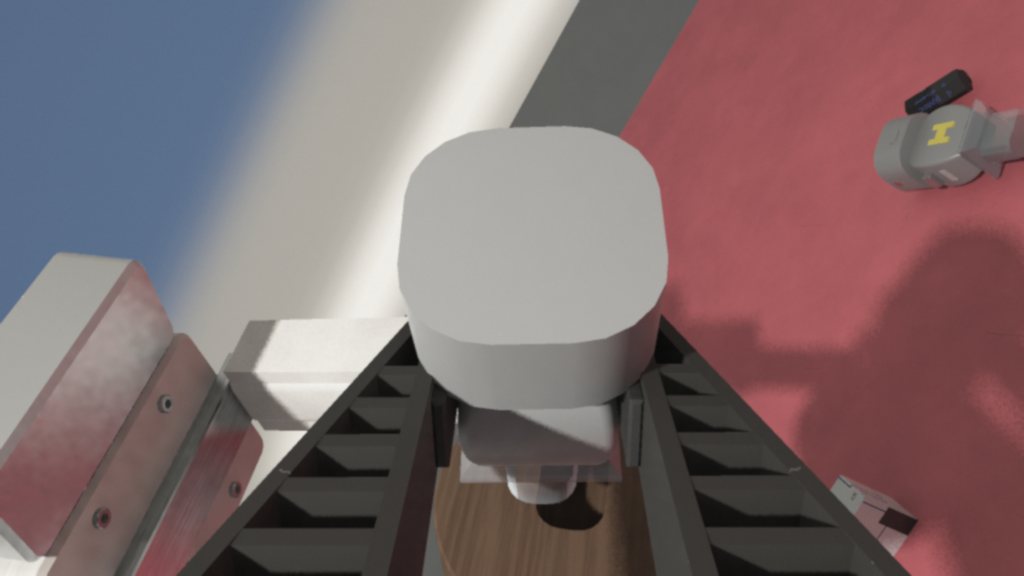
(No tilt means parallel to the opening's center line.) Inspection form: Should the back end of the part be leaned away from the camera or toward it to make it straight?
The back end should be leaned 9° away from the camera.

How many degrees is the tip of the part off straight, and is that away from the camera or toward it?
9°, away from the camera

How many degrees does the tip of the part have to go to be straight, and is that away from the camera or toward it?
9°, toward the camera

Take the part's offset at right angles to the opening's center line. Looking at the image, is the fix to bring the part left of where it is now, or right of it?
The fix is to bring it right.

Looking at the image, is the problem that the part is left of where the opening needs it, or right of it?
It's left of it.

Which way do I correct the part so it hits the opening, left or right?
right

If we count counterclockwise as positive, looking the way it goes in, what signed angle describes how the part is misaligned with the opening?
9°

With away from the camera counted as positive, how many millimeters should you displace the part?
-0.8 mm

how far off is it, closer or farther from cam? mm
farther, 0.8 mm
